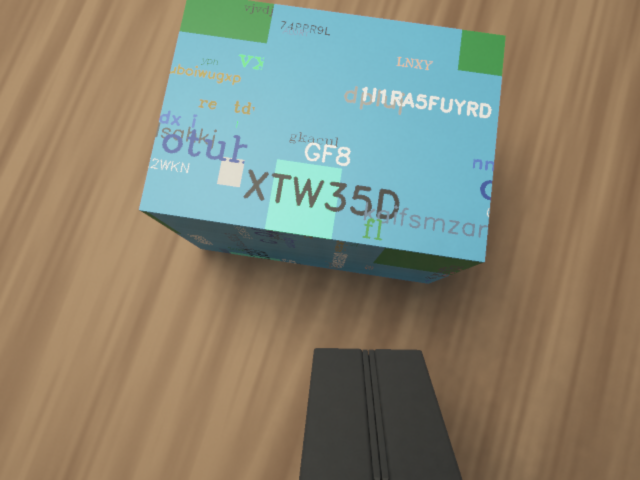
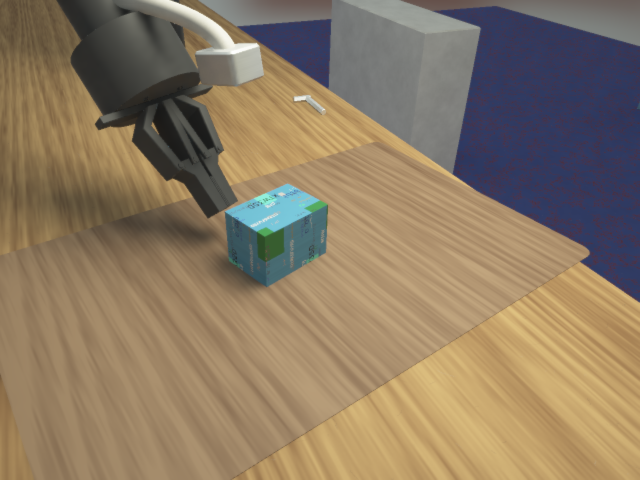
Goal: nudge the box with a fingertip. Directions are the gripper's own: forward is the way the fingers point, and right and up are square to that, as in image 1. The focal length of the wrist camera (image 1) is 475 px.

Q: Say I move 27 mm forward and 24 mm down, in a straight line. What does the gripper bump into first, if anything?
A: The table

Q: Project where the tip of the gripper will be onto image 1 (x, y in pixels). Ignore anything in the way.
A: [353, 369]

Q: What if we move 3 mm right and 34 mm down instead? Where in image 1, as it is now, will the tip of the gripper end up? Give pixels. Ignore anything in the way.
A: [369, 479]

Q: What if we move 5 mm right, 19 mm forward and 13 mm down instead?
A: [374, 365]
